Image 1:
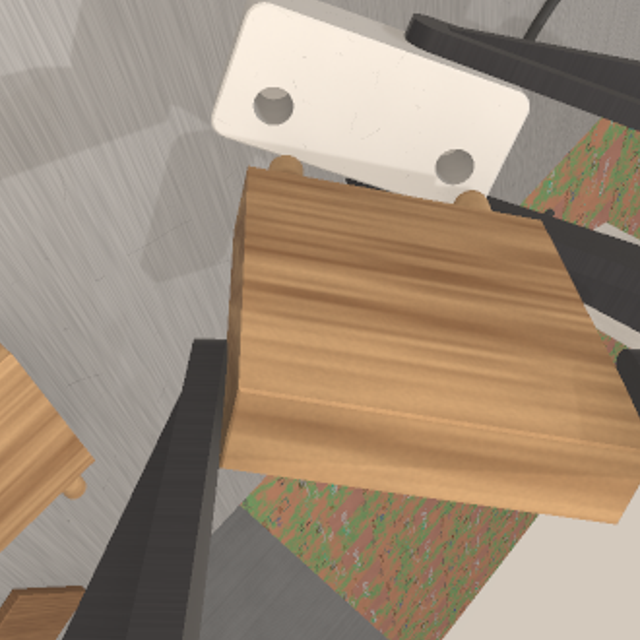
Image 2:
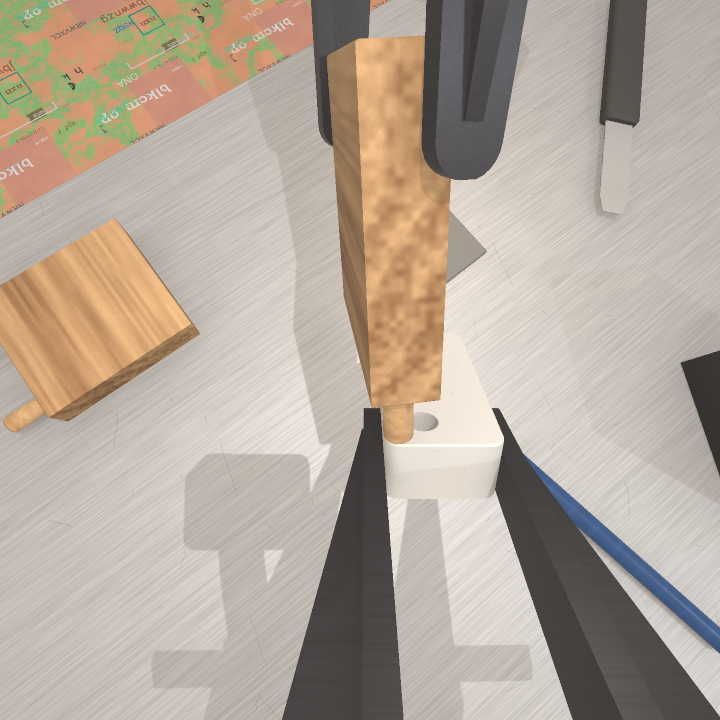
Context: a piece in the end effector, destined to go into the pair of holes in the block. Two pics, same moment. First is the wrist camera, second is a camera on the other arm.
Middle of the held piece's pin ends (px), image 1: (379, 186)
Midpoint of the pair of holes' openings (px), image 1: (365, 137)
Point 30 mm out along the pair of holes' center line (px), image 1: (379, 200)
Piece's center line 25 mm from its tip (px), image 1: (392, 249)
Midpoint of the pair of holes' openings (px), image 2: (414, 379)
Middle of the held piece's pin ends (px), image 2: (384, 389)
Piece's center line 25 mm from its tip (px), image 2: (381, 307)
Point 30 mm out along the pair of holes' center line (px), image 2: (420, 282)
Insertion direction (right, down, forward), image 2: [0.00, 0.87, 0.49]
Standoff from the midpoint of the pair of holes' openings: 0.10 cm
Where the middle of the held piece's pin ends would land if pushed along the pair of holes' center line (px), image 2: (384, 392)
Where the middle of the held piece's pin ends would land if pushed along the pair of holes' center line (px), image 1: (378, 184)
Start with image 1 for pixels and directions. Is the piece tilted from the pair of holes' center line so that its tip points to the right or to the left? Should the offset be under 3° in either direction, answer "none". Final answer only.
none
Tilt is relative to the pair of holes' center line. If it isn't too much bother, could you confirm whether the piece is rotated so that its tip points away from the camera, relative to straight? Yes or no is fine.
No
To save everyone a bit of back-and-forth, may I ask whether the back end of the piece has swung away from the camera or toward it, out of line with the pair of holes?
Away
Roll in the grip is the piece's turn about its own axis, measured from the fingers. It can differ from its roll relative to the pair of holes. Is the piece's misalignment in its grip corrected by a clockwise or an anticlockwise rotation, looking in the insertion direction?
Anticlockwise
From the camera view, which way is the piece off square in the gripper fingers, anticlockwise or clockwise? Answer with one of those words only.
clockwise
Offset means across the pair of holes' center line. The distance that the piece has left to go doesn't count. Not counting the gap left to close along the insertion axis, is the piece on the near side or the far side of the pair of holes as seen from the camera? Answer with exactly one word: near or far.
far
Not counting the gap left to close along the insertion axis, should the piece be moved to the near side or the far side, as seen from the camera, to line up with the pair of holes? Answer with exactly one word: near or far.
near
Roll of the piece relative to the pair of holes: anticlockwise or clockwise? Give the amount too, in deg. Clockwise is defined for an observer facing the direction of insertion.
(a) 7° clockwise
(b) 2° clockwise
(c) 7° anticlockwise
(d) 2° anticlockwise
c
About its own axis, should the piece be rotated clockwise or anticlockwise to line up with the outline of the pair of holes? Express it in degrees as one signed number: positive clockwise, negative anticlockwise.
7
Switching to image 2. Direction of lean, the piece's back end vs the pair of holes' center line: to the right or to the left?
Left
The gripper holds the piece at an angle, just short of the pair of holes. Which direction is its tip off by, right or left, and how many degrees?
Right, 3 degrees
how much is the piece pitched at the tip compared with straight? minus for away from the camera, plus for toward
-2°
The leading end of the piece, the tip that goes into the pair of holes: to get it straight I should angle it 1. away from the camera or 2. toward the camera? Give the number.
2
